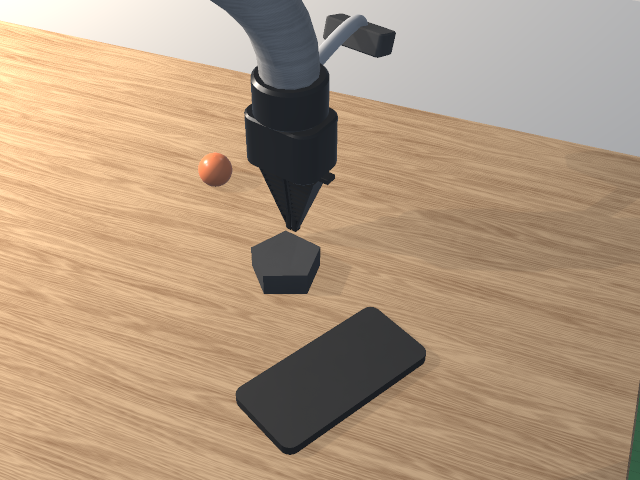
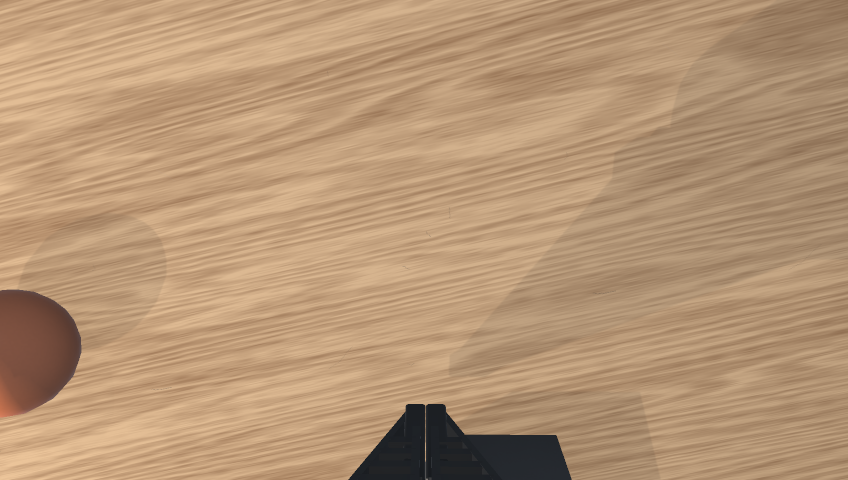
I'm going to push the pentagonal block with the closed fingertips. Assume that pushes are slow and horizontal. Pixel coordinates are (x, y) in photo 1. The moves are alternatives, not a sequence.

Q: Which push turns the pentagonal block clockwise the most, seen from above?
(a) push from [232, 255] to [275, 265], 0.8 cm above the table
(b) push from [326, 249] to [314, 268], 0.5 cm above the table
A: (b)

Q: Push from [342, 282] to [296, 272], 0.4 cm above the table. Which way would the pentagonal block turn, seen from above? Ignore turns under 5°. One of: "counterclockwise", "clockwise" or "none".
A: none

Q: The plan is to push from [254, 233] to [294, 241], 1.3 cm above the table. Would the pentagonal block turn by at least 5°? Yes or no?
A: Yes

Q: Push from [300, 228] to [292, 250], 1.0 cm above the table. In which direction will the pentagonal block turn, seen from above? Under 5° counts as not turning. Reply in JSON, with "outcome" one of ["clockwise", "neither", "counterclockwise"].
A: {"outcome": "neither"}

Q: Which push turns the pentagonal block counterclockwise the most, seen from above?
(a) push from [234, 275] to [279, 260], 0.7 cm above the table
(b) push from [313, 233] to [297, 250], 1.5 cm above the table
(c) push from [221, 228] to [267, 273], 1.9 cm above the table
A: (c)

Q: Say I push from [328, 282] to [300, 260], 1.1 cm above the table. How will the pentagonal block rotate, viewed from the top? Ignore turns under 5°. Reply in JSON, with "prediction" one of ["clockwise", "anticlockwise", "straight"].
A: {"prediction": "anticlockwise"}
